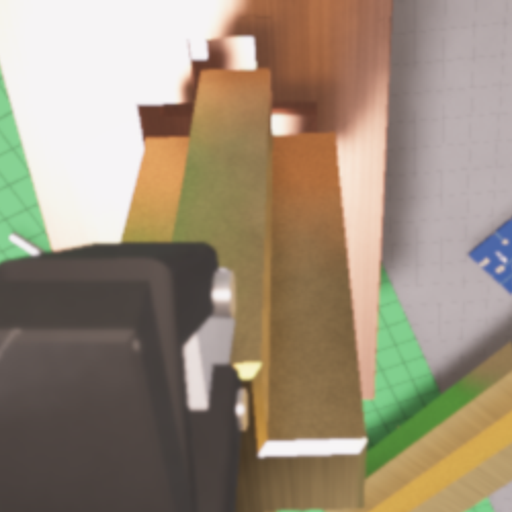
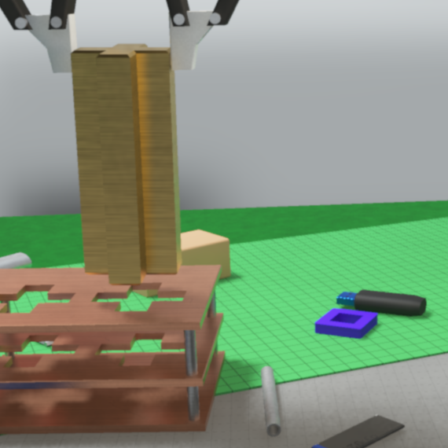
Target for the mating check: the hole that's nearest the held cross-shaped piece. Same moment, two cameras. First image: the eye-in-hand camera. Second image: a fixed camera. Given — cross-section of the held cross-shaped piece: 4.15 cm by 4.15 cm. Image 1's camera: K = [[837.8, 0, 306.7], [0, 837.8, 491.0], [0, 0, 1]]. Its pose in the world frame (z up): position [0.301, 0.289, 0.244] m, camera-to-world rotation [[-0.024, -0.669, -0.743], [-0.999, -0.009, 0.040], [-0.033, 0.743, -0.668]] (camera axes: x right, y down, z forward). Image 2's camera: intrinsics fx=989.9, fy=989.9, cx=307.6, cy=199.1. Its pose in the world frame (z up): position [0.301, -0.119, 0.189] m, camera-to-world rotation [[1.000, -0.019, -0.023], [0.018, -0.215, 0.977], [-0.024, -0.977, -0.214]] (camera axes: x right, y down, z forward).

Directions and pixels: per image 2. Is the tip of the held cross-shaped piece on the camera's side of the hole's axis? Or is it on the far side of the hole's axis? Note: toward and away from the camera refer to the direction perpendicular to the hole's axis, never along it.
Camera's side

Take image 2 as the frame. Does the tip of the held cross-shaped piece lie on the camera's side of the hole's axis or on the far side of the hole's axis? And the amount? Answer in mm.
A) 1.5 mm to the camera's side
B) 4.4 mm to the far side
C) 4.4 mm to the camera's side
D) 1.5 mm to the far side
C
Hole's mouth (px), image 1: [228, 133]
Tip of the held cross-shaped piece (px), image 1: [243, 164]
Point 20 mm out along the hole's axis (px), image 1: [219, 175]
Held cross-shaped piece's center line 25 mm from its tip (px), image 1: [239, 220]
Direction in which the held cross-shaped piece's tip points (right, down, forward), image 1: [-0.02, -0.73, 0.69]
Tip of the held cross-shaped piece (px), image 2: [134, 270]
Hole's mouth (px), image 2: [139, 296]
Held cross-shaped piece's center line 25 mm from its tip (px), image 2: [131, 217]
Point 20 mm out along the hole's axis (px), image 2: [136, 254]
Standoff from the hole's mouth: 13.8 mm
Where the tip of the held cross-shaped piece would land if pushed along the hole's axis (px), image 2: [136, 299]
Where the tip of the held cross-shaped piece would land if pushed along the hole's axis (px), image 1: [248, 135]
